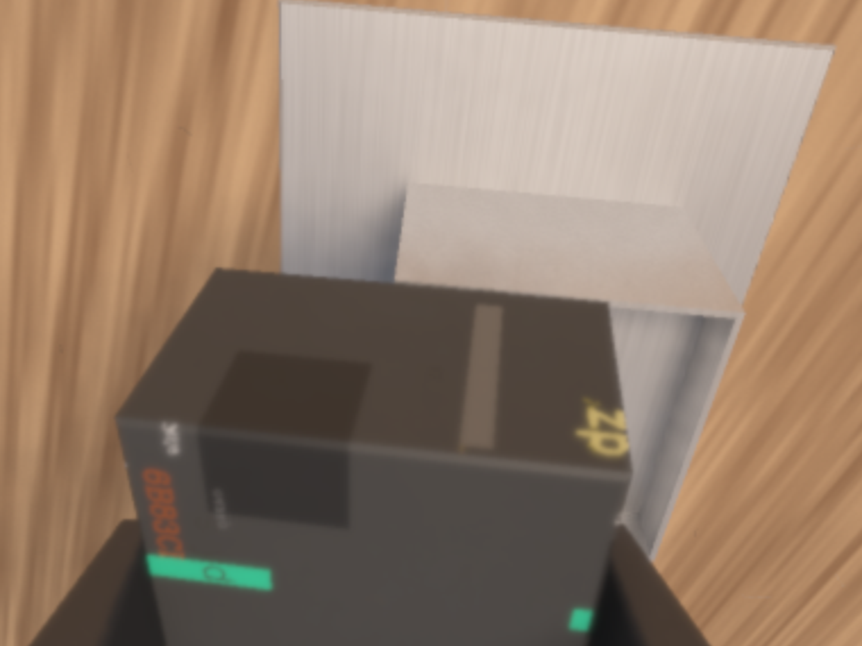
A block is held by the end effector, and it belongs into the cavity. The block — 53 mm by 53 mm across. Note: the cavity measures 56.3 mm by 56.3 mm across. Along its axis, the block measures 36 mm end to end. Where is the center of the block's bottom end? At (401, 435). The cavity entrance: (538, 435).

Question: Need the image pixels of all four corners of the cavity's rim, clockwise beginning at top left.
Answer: (401, 287), (735, 318), (649, 556), (379, 529)

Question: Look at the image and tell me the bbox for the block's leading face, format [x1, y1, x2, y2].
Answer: [222, 269, 602, 571]

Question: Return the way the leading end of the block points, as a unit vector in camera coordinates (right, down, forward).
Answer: [0.15, -0.59, 0.79]

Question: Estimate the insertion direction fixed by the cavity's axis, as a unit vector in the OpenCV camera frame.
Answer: [0.08, -0.58, 0.81]

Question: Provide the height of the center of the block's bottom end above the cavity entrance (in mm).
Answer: 24.5

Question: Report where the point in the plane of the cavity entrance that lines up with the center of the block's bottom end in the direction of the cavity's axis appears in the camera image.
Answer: (409, 353)

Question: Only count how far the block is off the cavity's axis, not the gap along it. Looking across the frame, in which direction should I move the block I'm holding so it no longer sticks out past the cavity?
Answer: To the right.

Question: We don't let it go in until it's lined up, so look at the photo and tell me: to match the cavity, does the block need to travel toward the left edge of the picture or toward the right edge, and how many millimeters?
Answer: Toward the right edge, 23.0 mm

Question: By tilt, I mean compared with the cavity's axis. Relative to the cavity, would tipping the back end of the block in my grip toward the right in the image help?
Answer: Yes

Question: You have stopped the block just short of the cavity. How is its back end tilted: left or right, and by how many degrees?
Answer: Left, 4°

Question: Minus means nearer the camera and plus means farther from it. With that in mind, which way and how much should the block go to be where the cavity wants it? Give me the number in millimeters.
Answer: +19.2 mm

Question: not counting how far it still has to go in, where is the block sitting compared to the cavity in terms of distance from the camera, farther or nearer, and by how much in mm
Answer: nearer, 19.2 mm

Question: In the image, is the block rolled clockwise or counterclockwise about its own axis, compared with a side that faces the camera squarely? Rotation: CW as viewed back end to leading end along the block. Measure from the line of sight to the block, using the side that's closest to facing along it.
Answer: counterclockwise

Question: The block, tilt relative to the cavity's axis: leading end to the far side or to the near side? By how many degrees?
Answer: 1 degree to the near side

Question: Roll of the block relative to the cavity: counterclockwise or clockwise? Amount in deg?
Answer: 3 degrees counterclockwise

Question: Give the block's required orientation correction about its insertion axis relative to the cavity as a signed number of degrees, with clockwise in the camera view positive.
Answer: 3°
